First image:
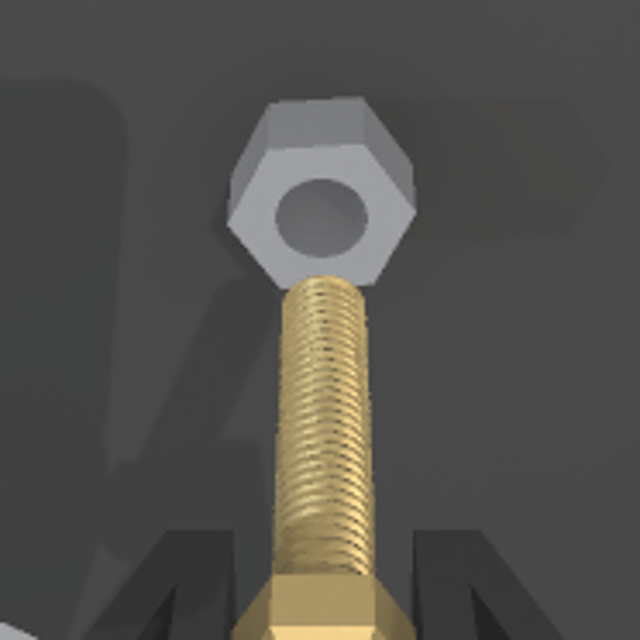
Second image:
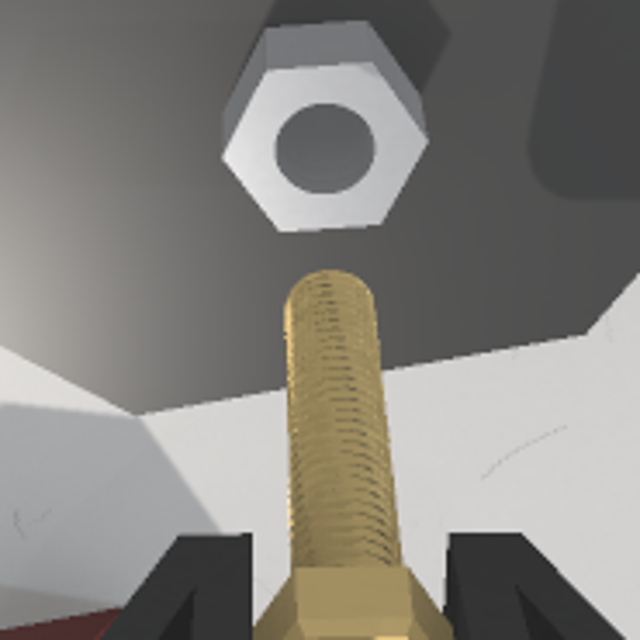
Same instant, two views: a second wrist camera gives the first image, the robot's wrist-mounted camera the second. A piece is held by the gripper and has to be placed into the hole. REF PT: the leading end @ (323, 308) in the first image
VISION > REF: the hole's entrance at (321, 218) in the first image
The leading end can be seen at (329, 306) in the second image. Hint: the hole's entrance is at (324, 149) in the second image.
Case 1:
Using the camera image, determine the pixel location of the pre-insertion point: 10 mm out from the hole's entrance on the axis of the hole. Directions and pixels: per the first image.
(321, 288)
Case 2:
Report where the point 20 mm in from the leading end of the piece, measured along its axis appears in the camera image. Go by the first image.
(323, 493)
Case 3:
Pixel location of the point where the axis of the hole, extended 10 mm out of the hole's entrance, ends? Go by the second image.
(329, 214)
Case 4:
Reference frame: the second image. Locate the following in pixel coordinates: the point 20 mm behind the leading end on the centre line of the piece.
(341, 491)
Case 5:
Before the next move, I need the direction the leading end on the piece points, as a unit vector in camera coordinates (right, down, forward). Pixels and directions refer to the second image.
[0.01, -0.54, 0.84]
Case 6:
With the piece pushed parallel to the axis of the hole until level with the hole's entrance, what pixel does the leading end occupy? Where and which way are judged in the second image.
(321, 187)
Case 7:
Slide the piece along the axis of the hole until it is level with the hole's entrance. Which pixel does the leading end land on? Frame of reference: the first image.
(323, 185)
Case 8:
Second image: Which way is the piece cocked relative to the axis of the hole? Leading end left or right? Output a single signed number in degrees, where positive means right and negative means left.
0
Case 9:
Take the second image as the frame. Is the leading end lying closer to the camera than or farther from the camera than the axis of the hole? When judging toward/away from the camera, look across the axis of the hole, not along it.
farther
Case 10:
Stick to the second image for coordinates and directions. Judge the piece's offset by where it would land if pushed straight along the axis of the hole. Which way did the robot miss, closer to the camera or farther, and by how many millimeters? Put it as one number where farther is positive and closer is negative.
+3.0 mm
